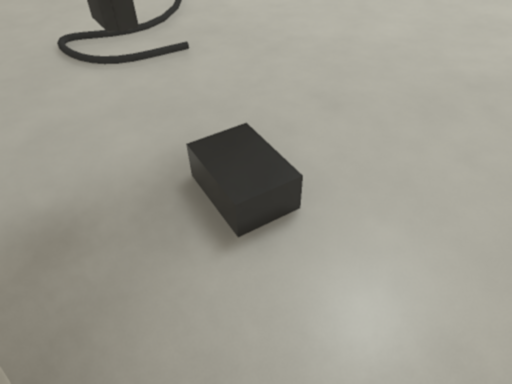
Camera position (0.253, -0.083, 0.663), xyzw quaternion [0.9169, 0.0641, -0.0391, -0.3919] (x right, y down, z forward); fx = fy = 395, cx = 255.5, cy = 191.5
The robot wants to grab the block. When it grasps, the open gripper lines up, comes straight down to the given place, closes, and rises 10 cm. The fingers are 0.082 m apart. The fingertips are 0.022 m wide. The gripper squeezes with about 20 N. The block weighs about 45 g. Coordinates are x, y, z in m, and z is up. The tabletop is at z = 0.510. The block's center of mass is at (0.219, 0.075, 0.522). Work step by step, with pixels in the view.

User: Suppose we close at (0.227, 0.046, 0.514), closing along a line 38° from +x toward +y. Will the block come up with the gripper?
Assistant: Open fingertips: (172, 259) and (316, 196)
Their height above the table: 0.004 m
Way in: clear.
The fingers overlap it by 0.019 m from their tips.
Width at the pads: 0.039 m
Once gripped, the pads press on it about 5° from head-on.
Weight: about 45 g
Center of mass: (242, 175), 0.025 m horizontally from the middle of where it's gripped
The pads can hold that.
Answer: Yes
